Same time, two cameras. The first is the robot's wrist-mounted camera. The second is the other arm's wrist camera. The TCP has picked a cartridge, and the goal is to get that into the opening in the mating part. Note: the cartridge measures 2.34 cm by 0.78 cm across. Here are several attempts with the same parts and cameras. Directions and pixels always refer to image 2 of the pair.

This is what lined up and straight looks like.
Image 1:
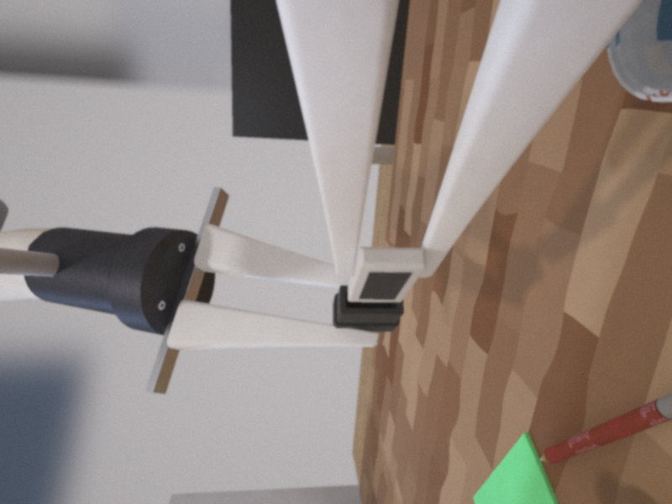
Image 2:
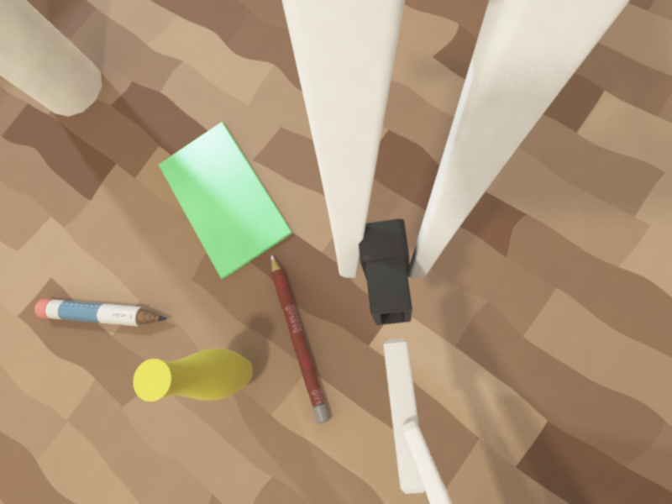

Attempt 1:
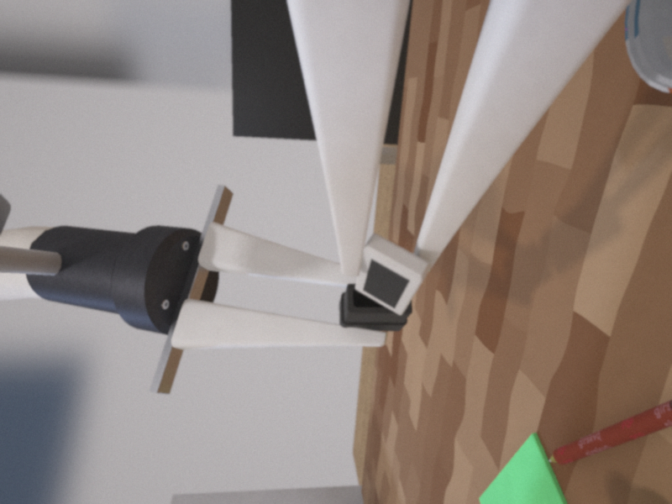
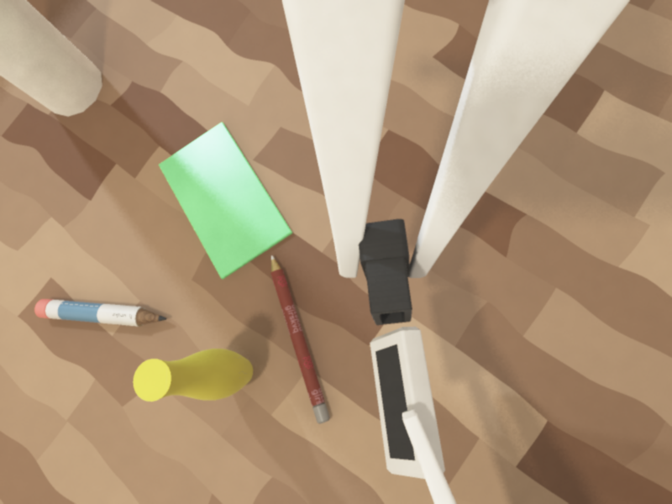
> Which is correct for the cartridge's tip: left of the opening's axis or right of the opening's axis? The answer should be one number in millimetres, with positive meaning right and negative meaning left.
-0.3

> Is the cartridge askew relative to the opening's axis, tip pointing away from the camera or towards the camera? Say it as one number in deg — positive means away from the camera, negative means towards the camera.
+2

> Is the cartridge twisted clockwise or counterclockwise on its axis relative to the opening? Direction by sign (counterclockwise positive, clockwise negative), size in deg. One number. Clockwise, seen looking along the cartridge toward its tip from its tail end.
-32

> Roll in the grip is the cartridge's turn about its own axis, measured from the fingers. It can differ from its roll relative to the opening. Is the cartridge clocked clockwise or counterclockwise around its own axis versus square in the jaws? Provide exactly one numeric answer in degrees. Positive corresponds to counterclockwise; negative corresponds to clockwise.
-32
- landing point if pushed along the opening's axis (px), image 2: (391, 318)
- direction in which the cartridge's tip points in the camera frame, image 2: [-0.11, -0.93, 0.34]
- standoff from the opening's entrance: 5.1 mm
